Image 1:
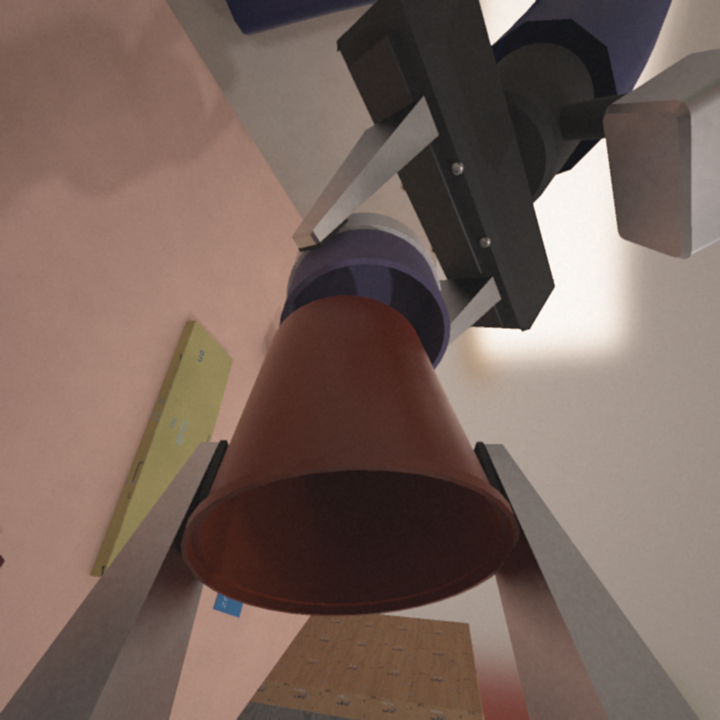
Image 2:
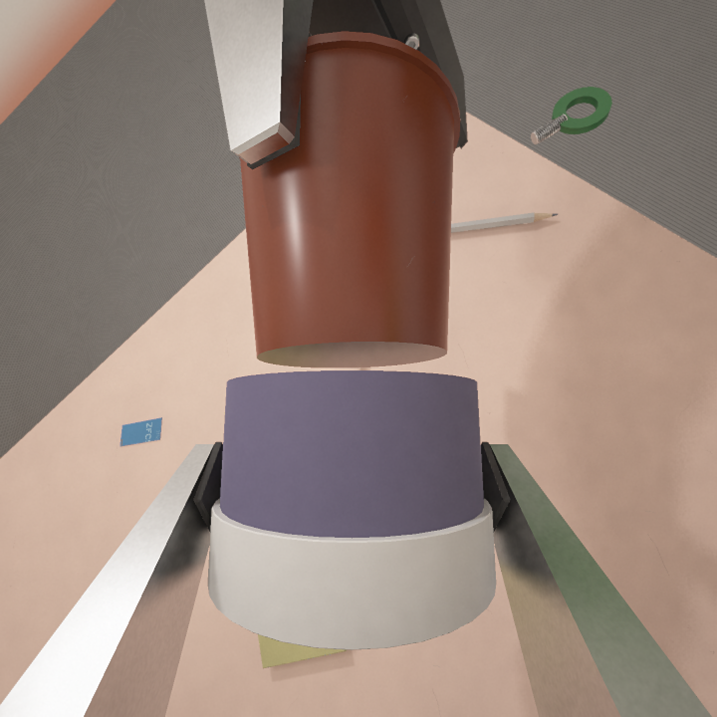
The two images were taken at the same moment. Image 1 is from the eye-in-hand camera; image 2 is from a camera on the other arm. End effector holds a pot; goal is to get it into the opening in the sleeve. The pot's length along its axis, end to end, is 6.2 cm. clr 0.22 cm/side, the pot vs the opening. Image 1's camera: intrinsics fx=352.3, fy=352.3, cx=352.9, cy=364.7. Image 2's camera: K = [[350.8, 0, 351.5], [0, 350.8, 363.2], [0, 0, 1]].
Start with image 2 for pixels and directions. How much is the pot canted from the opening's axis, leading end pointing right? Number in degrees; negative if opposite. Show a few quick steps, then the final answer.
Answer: Leading end at (352, 358)
50 mm back along its center line: (347, 184)
If it were straight, that would be at (352, 188)
The difference has a component of 4.5 px left
At about 3.47 px/mm, that's 4.5 / 3.47 = 1.3 mm
Its back end leans asin(1.3 / 50) = 1° that way, so its leading end points right
=> 1

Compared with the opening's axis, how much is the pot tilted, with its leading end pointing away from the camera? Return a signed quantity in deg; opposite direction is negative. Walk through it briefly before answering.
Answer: Leading end at (352, 358)
50 mm back along its center line: (347, 184)
If it were straight, that would be at (352, 188)
The difference has a component of 4.1 px closer to the camera
At about 2.26 px/mm, that's 4.1 / 2.26 = 1.8 mm
Its back end leans asin(1.8 / 50) = 2° that way, so its leading end points farther from the camera
=> 2

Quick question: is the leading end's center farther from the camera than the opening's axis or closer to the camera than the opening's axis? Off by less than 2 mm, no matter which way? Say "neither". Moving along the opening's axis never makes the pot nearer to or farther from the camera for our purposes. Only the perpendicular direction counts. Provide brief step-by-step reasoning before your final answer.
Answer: Image 2: leading end at (352, 358), opening at (351, 386)
Image 1: leading end at (345, 363), opening at (364, 339)
Let g be the gap along the axis, d the offset away from image 2's camera, and s the offset to the right in image 2
s ≈ 0.0 mm
In image 2 it looks 7.5 mm out along the axis: 1.0 g - 0.09 d = 7.5
In image 1 it looks -6.3 mm across the axis (right is positive): -0.88 d - 0.48 s = -6.3
Solving: g = 8.1 mm, d = 7.2 mm
=> Farther

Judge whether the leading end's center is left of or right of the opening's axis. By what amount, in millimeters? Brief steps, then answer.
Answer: Leading end at (352, 358), opening at (351, 386)
Gap along the axis ≈ 8.1 mm
Pushed straight in, it lands at (352, 388)
Its miss has a component of 0.1 px right
Scale that way ≈ 3.92 px/mm
Offset = 0.1 / 3.92 = 0.0 mm
=> 0.0 mm
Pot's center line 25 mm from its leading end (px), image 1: (347, 419)
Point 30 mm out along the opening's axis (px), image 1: (366, 402)
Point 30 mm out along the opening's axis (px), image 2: (351, 270)
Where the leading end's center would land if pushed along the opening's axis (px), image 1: (346, 348)
